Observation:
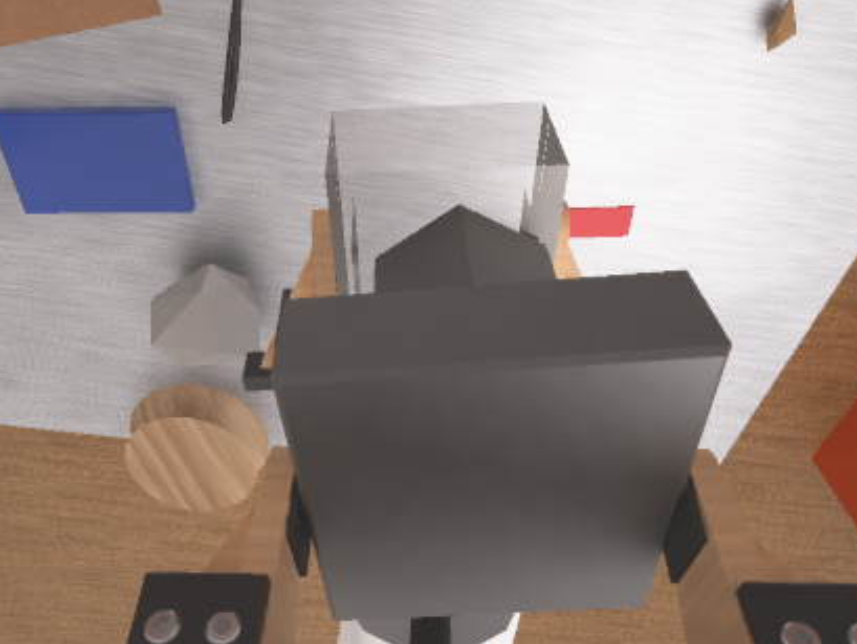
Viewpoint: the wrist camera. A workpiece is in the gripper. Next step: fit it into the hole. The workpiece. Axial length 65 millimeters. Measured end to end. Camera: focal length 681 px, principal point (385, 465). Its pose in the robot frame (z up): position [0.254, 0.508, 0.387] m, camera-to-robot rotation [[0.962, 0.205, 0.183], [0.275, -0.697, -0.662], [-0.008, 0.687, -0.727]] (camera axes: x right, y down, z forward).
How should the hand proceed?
Swing the workpiece's rear end 3° away from the viewer, pivoting on its leading end. Roll it 3° clockwise, as seen from its rear end. Shift the workpiece 3.5 mm to the left. Then push it straight in.

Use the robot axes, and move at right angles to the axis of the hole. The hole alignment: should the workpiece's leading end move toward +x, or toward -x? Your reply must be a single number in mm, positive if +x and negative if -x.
-2.8

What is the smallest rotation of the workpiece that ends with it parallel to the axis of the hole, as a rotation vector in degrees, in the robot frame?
[3, 1, 0]

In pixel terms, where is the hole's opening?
(443, 288)

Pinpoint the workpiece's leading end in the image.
(459, 292)

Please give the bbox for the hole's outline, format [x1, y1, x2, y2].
[351, 195, 537, 363]

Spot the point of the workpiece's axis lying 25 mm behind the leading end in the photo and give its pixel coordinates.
(469, 360)

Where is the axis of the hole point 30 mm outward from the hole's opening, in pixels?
(452, 374)

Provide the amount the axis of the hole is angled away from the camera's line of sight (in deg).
34°

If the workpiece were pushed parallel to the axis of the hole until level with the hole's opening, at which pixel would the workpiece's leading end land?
(458, 283)

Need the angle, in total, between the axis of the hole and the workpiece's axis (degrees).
3°
